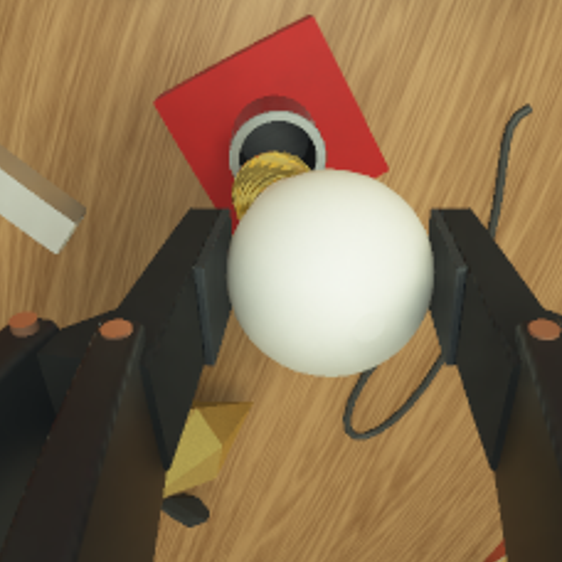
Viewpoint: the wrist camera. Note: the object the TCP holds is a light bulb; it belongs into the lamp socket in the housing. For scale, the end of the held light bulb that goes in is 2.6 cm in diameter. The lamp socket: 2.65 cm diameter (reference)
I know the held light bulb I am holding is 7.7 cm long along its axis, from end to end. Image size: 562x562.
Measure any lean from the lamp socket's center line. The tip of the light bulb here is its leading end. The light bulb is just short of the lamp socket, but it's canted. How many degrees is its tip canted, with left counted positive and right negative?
+11°
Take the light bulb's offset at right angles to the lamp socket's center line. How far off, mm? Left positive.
3.5 mm
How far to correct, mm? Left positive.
-3.5 mm
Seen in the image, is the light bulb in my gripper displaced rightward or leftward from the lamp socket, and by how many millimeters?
Leftward, 3.5 mm
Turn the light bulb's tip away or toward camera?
away
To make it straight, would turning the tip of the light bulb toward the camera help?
No
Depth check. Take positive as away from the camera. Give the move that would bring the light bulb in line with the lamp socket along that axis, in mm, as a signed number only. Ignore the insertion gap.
-2.9
